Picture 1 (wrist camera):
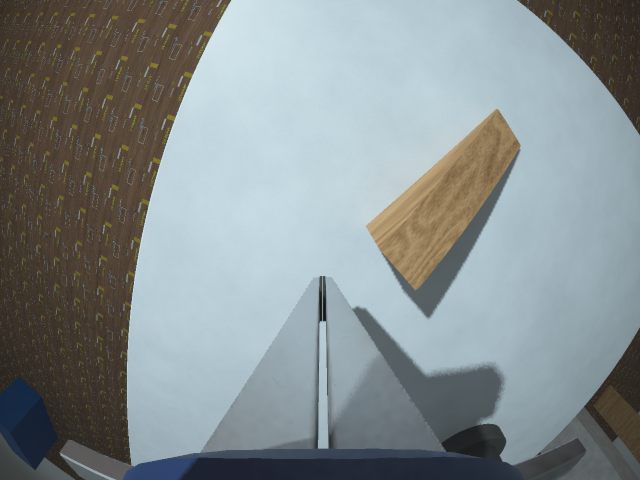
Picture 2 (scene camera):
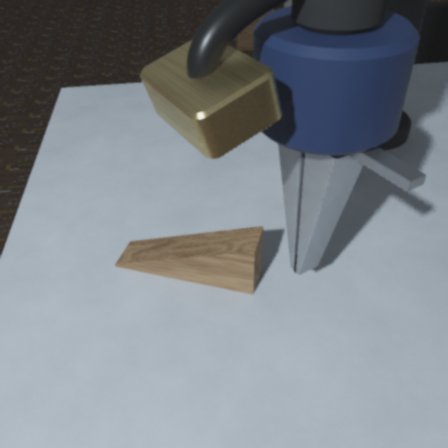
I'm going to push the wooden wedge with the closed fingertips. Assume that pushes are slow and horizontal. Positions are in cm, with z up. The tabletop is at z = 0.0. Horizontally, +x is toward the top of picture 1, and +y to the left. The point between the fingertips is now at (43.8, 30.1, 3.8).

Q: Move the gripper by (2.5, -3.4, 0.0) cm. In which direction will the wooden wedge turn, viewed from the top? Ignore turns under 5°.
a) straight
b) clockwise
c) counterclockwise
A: a

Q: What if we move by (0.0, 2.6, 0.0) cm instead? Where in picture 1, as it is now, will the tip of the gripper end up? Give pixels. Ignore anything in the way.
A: (271, 290)

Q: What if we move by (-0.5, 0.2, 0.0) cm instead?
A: (317, 300)

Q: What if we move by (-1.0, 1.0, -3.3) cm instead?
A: (306, 281)

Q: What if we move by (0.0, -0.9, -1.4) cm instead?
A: (339, 279)

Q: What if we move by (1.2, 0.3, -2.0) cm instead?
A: (317, 255)

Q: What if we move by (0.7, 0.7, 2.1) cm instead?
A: (306, 297)
